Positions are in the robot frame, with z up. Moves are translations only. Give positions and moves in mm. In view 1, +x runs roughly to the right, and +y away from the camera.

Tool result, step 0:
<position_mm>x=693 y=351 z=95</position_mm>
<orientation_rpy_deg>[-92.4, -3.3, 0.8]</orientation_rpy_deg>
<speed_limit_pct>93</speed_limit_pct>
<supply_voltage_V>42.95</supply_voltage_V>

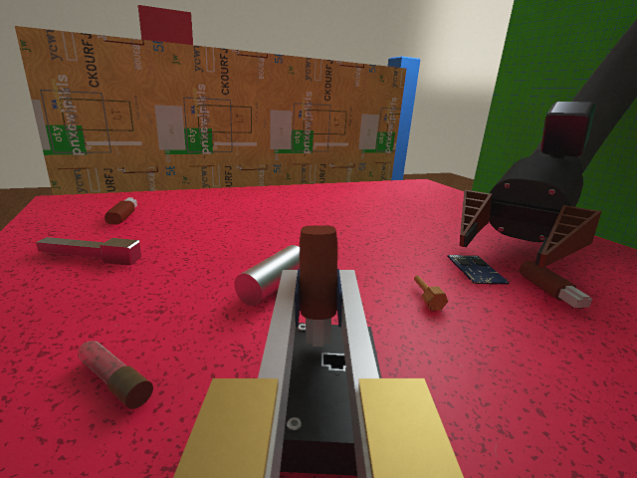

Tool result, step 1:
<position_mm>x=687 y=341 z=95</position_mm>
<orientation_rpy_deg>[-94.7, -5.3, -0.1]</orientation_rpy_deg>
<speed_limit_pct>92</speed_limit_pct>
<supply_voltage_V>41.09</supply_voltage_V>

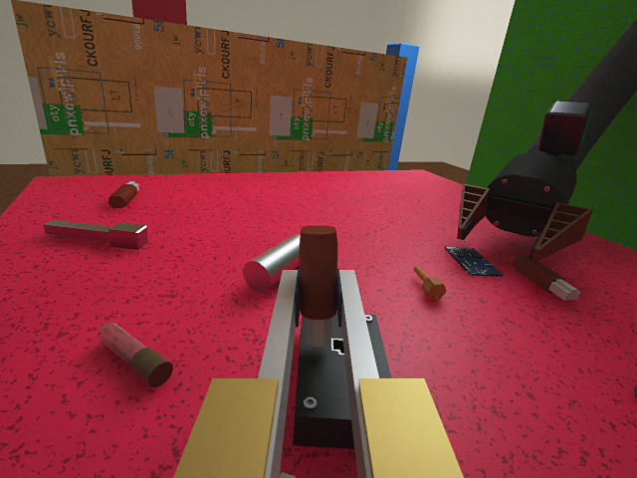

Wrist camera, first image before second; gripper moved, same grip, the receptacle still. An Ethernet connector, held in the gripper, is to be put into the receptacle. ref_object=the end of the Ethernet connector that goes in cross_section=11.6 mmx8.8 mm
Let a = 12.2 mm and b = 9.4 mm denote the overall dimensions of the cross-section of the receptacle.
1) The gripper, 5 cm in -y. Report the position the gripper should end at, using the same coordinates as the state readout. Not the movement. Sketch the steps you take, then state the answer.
Now at x=687 y=341 z=95
Move by x=0 y=-50 z=0
x: 687 + 0 = 687
y: 341 - 50 = 291
z: 95 + 0 = 95
Answer: x=687 y=291 z=95
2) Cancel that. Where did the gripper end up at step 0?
x=693 y=351 z=95
